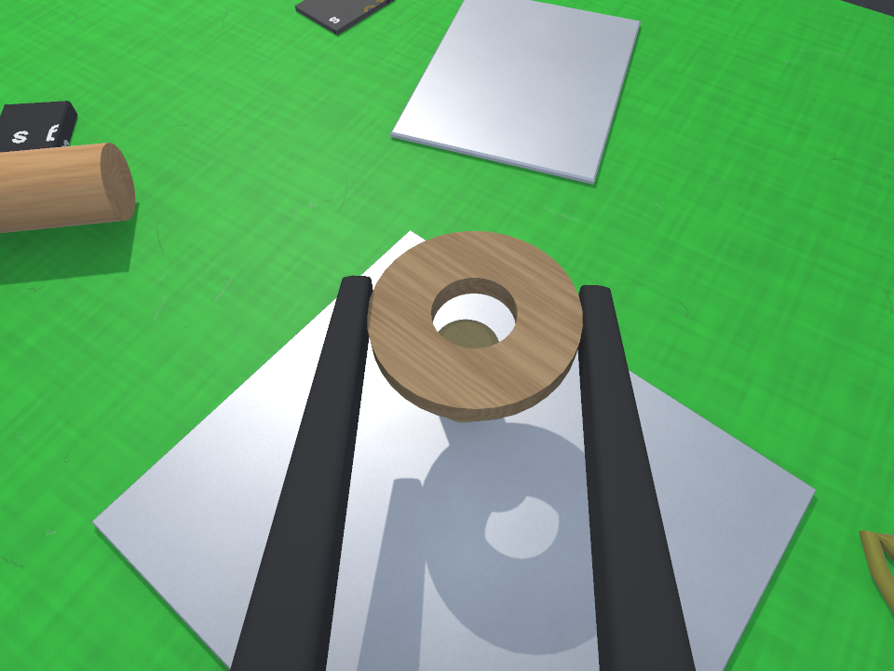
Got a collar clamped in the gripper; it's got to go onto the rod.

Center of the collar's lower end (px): (474,327)
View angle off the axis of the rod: 31°
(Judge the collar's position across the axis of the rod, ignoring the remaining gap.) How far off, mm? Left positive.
-1 mm
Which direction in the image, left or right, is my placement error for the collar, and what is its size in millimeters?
Right, 1 mm
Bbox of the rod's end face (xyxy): [441, 322, 491, 365]
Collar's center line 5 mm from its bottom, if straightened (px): (474,313)
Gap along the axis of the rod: 7 mm
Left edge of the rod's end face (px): (441,341)
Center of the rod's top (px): (466,343)
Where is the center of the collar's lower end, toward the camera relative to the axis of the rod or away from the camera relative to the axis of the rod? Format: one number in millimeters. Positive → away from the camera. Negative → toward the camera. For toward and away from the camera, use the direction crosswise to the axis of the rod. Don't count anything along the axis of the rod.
0
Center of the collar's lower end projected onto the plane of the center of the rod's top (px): (472,345)
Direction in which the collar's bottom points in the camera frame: [0.03, 0.54, 0.84]
